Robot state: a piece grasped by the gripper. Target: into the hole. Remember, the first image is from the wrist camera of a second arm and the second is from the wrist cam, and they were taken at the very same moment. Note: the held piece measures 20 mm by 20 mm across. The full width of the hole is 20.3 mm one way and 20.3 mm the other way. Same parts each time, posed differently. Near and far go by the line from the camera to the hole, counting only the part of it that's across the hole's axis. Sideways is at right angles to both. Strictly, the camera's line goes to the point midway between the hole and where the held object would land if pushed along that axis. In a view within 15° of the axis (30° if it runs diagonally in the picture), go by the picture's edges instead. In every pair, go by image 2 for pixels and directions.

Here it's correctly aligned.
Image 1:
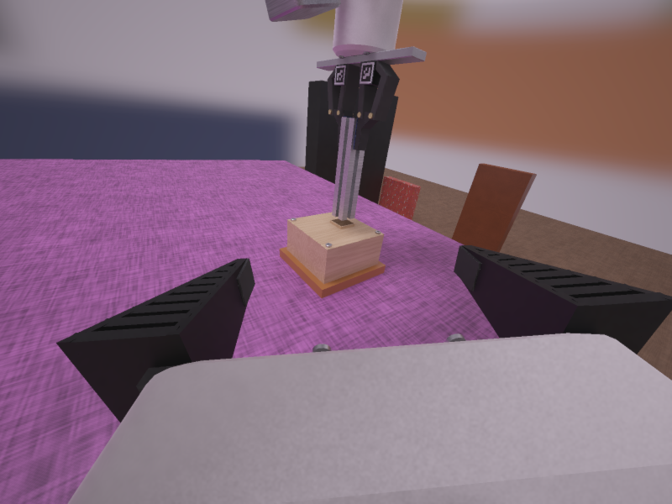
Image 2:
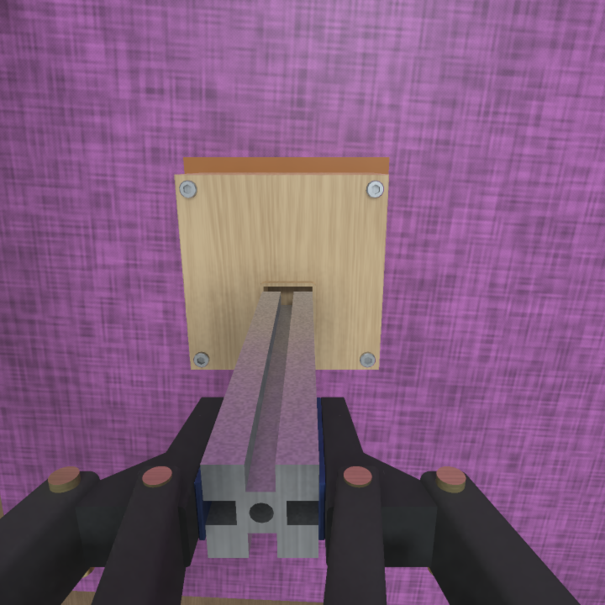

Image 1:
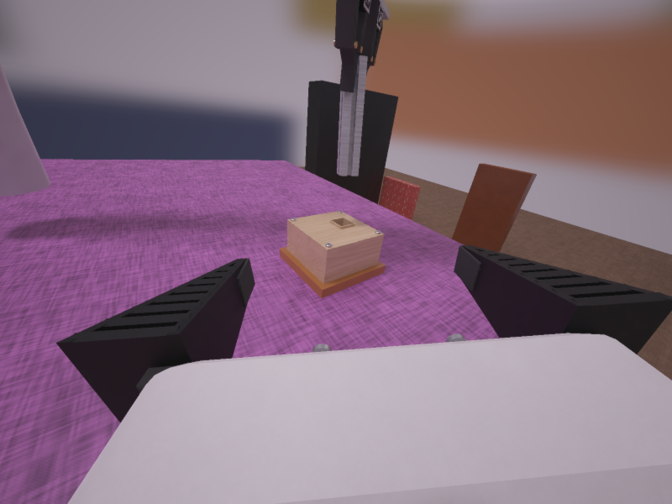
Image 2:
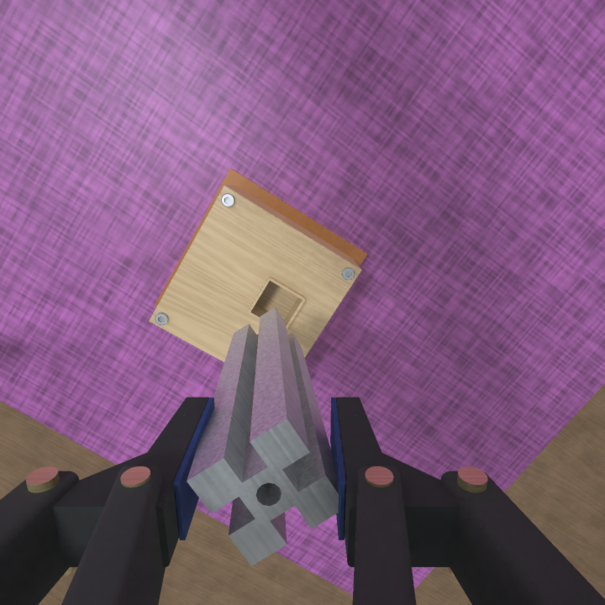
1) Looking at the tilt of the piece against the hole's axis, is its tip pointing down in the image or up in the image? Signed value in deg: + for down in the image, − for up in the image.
5
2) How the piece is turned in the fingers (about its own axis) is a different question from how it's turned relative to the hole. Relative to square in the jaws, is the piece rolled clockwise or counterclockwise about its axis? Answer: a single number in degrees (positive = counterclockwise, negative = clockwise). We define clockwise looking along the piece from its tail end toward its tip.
32
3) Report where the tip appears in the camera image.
(267, 340)
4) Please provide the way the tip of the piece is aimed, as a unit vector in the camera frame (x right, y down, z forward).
[-0.09, -0.17, 0.98]
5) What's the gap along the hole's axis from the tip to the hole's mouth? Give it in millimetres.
57.5 mm

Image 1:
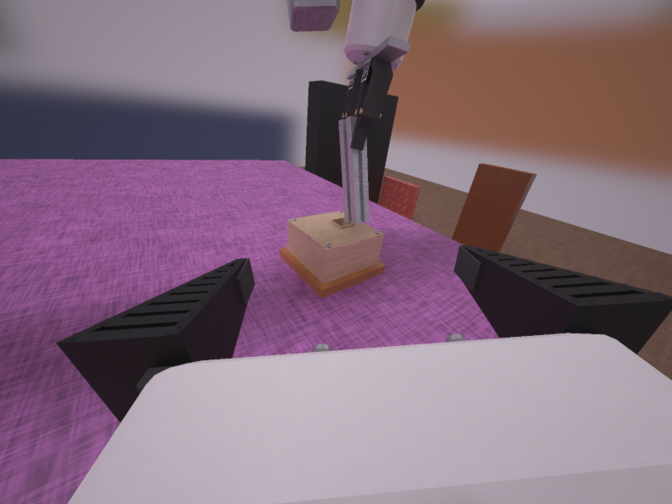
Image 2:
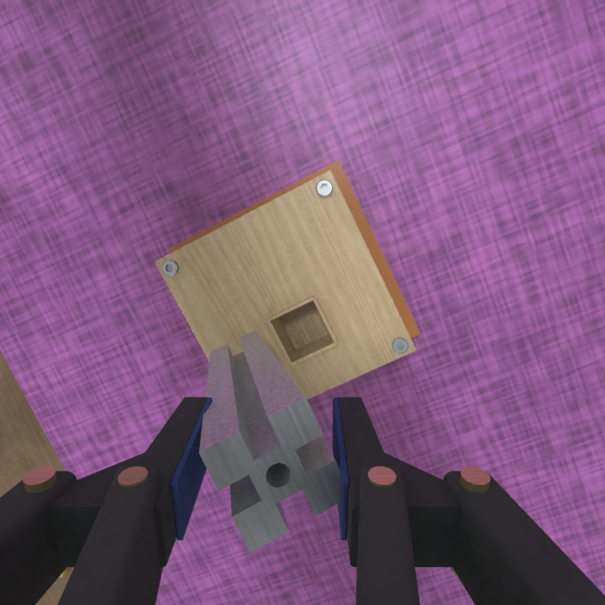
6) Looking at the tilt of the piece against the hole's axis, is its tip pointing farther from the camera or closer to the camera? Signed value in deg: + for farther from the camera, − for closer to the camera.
13
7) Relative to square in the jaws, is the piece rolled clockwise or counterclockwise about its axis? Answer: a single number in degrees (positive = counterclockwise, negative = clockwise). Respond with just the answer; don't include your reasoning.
25
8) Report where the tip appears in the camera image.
(243, 362)
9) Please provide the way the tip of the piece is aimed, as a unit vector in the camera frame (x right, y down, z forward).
[-0.20, -0.05, 0.98]
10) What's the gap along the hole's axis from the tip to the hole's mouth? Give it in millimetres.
10.4 mm

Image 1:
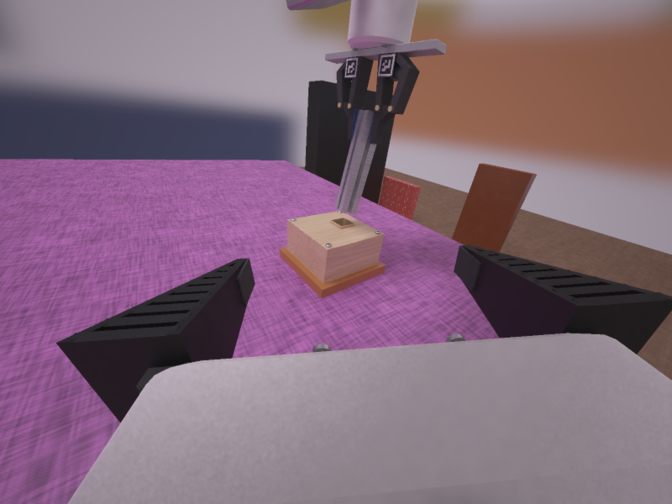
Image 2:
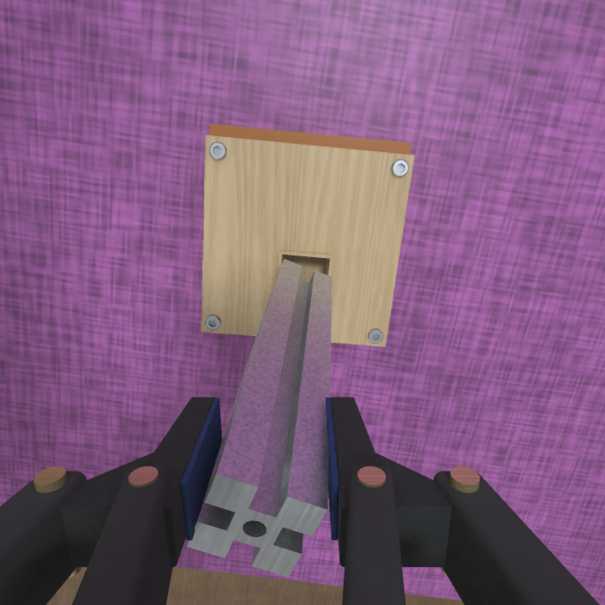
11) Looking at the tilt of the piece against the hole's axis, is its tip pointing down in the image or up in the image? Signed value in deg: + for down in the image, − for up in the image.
-8
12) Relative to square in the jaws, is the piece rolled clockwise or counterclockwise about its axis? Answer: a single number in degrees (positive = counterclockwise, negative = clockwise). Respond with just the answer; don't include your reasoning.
-21
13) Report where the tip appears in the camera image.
(299, 289)
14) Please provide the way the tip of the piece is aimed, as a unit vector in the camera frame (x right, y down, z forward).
[0.06, -0.43, 0.90]
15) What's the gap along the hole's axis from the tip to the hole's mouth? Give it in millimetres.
15.2 mm
